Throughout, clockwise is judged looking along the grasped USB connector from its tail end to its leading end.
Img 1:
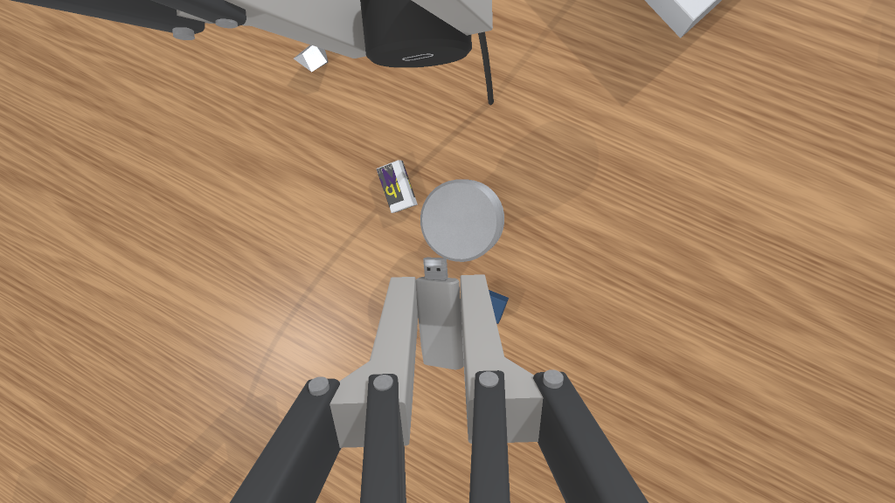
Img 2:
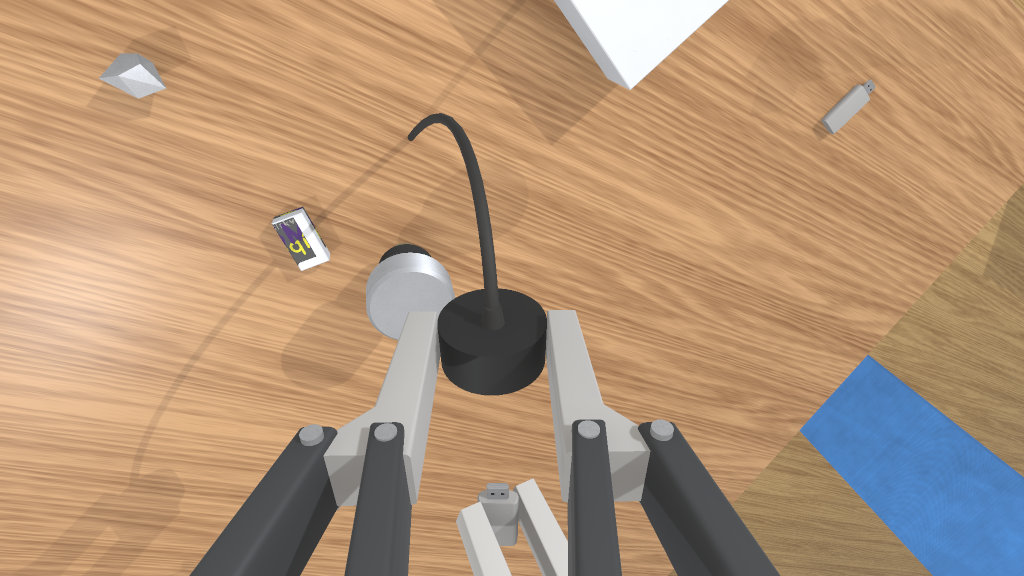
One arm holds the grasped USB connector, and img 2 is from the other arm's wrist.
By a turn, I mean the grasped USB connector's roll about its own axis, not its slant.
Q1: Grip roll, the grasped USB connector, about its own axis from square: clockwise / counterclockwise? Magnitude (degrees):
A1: 29.2 deg counterclockwise
